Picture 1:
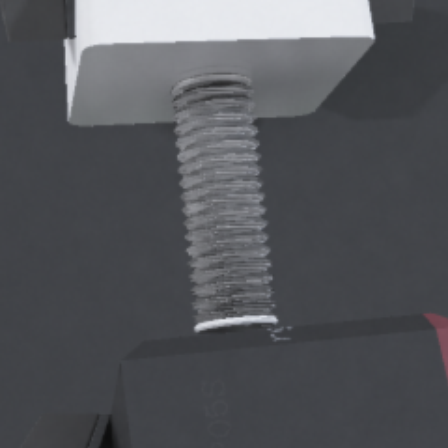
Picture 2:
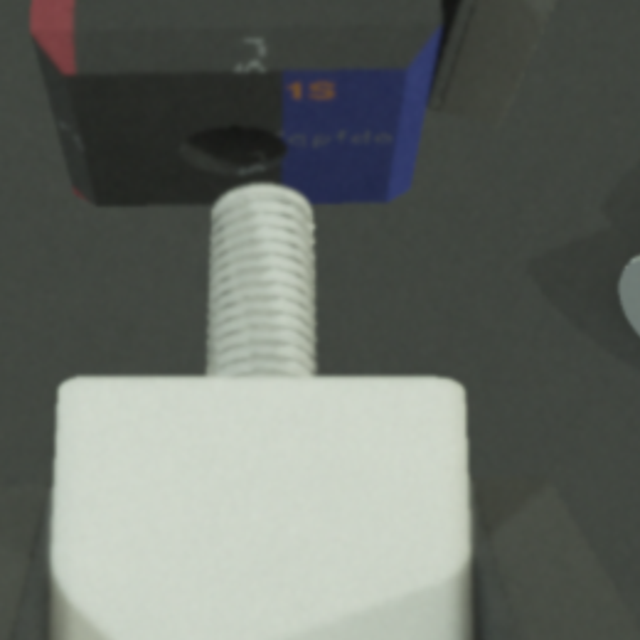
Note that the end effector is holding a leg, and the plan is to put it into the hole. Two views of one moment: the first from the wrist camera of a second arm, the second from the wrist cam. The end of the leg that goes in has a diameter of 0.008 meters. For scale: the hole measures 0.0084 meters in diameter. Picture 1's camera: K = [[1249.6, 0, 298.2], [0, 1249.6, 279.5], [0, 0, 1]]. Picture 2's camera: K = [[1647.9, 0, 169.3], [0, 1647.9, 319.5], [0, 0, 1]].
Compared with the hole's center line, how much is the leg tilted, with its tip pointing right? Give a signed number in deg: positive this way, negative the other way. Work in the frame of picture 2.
1
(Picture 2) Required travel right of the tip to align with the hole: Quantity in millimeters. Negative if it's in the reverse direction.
-2.1
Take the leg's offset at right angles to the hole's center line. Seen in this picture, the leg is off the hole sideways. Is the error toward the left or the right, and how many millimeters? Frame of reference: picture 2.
Toward the right, 2.1 mm
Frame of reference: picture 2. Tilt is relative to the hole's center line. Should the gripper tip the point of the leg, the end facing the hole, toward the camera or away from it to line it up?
Toward the camera
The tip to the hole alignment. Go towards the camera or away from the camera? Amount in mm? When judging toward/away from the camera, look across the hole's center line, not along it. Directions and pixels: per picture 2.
towards, 0.7 mm
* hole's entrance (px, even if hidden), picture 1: [269, 376]
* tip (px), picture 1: [236, 328]
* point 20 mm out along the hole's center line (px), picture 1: [235, 182]
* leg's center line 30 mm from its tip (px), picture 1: [204, 17]
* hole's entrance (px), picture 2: [234, 150]
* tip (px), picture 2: [262, 215]
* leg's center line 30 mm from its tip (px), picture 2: [260, 567]
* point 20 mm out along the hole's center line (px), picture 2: [234, 395]
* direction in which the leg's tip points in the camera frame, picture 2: [0.04, -0.82, 0.57]
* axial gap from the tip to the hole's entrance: 5.2 mm
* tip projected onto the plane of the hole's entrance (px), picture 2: [261, 153]
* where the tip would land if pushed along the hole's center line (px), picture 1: [245, 381]
